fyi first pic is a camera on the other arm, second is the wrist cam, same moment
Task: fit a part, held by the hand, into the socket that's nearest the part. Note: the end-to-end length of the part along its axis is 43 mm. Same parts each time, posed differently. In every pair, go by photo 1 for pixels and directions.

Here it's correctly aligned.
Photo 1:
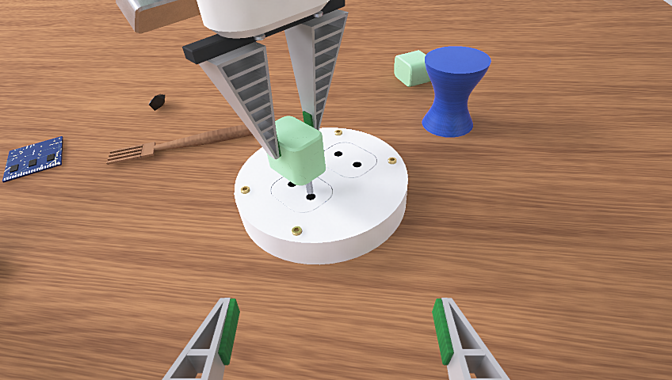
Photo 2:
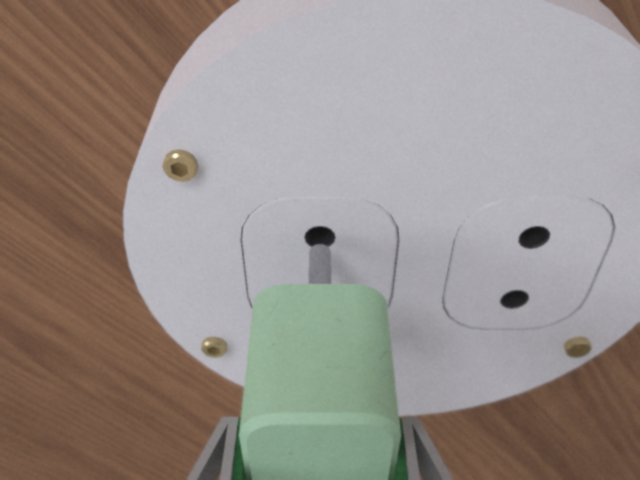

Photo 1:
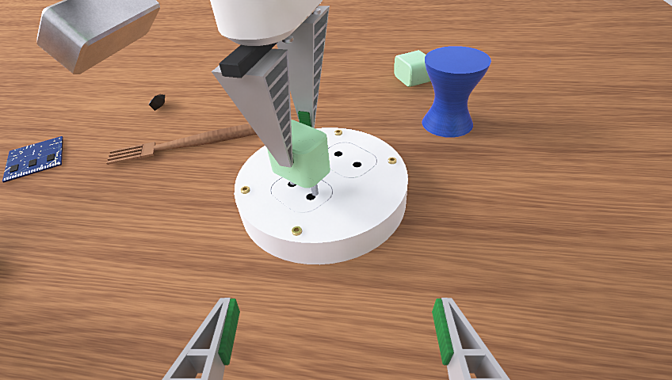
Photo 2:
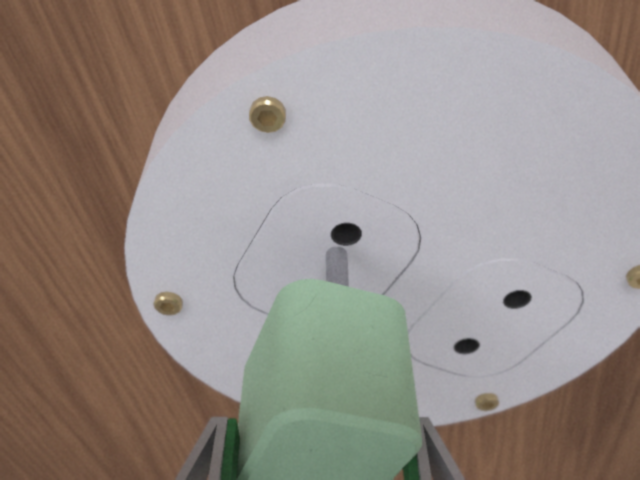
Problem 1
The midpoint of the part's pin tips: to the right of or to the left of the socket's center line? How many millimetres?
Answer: 2 mm right
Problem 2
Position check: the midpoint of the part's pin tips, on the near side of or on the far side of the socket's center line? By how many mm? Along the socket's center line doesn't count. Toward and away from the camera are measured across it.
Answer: 2 mm to the near side
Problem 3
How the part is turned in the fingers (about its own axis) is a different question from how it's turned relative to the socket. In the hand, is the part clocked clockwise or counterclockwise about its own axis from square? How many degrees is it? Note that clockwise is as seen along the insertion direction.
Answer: 19° clockwise
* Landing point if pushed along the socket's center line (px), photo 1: (304, 191)

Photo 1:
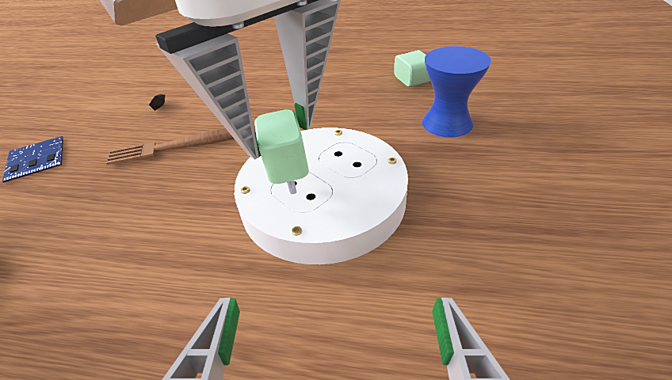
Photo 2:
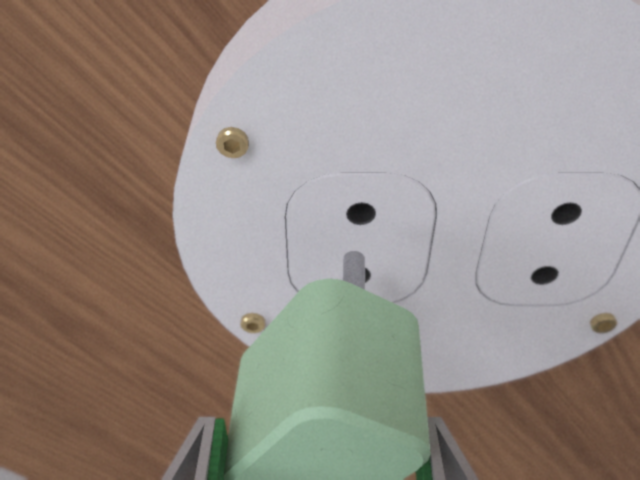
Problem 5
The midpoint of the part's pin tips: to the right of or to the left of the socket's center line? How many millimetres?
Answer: 6 mm left
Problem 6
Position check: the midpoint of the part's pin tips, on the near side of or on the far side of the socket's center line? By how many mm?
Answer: 4 mm to the near side
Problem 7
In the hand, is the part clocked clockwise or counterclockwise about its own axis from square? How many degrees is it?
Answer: 31° clockwise
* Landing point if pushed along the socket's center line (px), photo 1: (293, 195)

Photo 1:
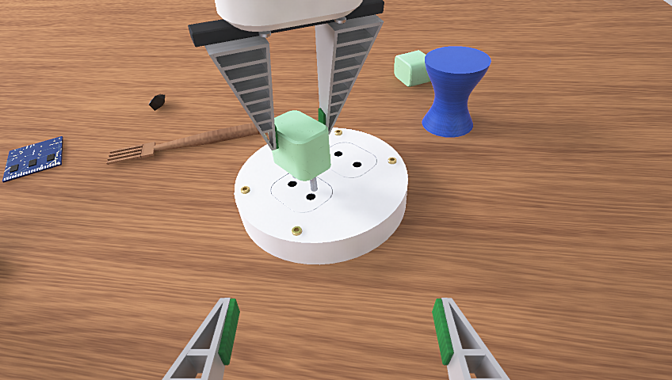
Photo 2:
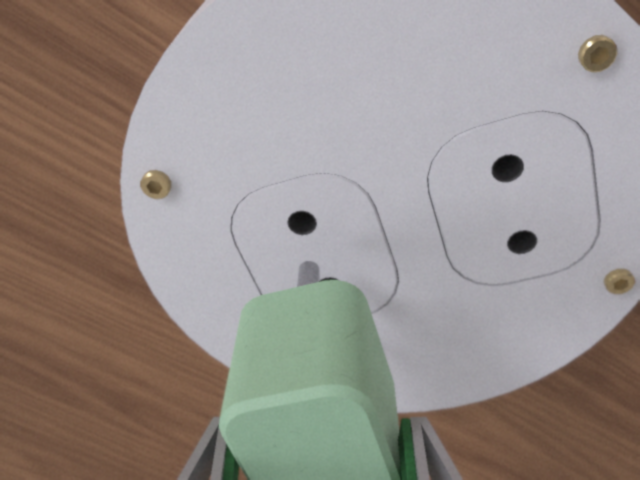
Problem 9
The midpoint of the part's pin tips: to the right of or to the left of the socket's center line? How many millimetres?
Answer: 3 mm right
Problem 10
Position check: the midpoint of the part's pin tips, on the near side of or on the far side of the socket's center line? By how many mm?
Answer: 5 mm to the near side
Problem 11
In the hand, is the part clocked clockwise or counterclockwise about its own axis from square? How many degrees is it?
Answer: 17° counterclockwise
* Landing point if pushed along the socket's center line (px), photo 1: (306, 193)
